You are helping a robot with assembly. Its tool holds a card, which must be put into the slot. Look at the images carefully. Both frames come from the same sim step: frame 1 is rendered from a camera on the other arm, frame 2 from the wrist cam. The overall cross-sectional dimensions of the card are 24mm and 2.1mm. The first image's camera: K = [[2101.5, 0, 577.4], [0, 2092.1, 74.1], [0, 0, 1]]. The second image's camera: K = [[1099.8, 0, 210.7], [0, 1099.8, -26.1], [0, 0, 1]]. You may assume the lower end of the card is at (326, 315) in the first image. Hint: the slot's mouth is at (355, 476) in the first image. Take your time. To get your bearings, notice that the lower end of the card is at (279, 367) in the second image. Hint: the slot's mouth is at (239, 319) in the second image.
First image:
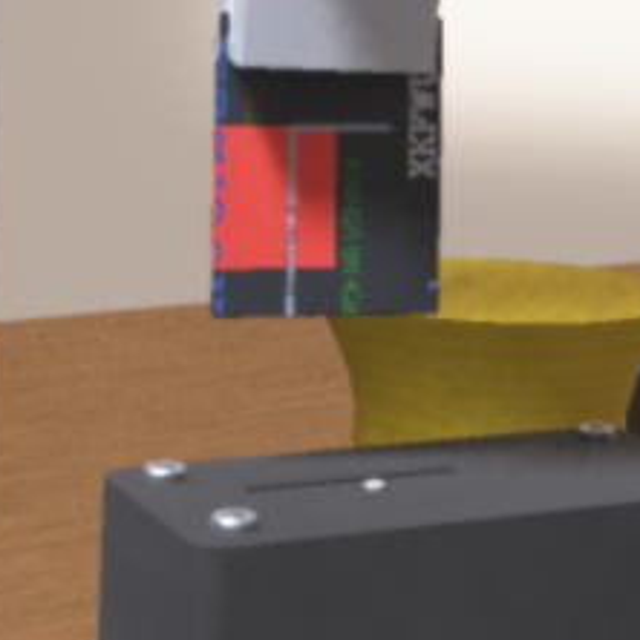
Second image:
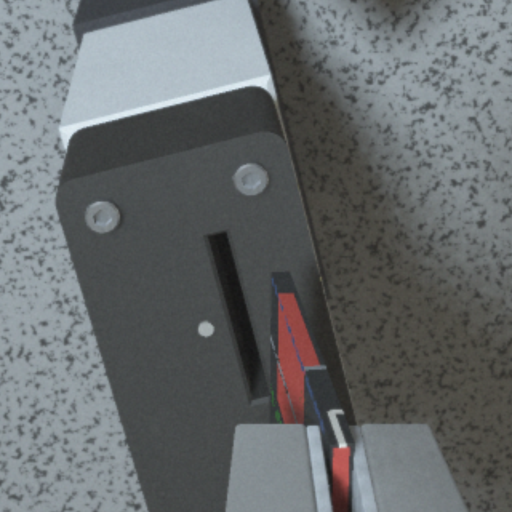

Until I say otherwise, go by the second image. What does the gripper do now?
Swing the card's rear end 4 deg left, pivoting on its leading end. Twist it 14 deg counterclockwise, as seen from its rear end. Move the card 3.8 mm left and 2.8 mm to the far side. Then guide it straight in.
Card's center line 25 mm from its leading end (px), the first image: (330, 80)
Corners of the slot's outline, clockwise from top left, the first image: (242, 484), (453, 463), (463, 469), (251, 490)
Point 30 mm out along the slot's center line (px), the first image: (368, 195)
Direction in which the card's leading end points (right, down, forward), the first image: [-0.02, 1.00, 0.01]
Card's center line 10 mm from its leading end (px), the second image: (294, 419)
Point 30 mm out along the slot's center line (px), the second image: (259, 469)
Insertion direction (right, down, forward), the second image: [-0.04, -0.21, 0.98]
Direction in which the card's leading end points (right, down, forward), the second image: [-0.11, -0.20, 0.97]
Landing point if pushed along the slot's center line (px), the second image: (265, 295)
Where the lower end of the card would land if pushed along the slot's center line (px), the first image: (319, 469)
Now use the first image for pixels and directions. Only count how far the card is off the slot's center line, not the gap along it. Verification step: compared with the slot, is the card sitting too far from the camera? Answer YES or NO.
YES
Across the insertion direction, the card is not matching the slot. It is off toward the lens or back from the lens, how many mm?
Back from the lens, 2.7 mm.
